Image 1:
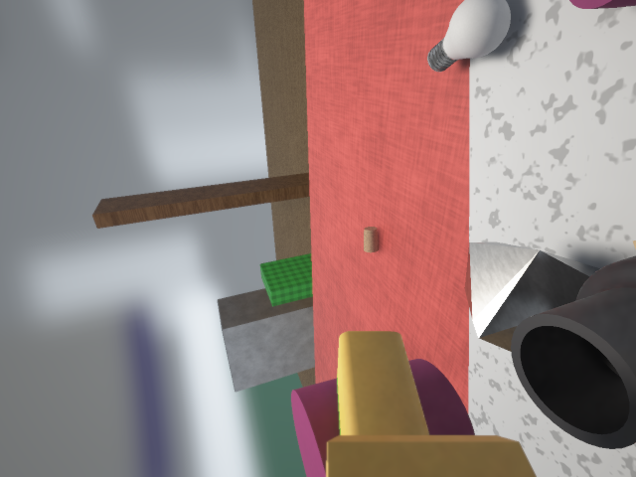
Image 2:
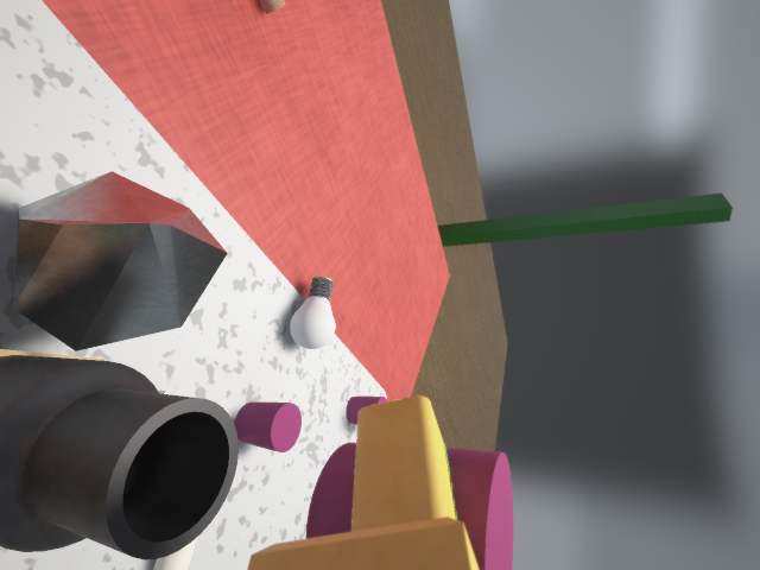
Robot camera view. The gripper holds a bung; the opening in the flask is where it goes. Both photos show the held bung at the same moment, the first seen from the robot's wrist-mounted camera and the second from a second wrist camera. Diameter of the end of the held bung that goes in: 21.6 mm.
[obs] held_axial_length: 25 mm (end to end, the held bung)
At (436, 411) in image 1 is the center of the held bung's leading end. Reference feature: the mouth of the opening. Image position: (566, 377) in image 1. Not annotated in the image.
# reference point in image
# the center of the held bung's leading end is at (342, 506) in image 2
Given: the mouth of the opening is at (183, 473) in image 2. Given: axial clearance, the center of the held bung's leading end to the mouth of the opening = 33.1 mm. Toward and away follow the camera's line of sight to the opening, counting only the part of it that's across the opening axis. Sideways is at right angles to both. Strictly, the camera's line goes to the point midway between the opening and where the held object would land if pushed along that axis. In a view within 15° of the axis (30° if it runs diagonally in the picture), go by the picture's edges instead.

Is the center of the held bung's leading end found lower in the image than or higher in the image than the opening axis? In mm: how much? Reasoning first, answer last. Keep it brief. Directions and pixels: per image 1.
Leading end at (436, 411), opening at (566, 377)
Gap along the axis ≈ 33.1 mm
Pushed straight in, it lands at (563, 359)
Its miss has a component of 17.8 px toward the top of the picture
Scale that way ≈ 5.7 px/mm
Offset = 17.8 / 5.7 = 3.1 mm
Answer: 3.1 mm higher
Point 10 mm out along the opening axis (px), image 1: (532, 392)
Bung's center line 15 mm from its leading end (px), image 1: (364, 441)
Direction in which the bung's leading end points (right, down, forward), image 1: [0.94, -0.18, 0.30]
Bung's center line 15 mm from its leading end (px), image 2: (431, 527)
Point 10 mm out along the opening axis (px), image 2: (221, 482)
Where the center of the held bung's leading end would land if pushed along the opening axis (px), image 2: (199, 472)
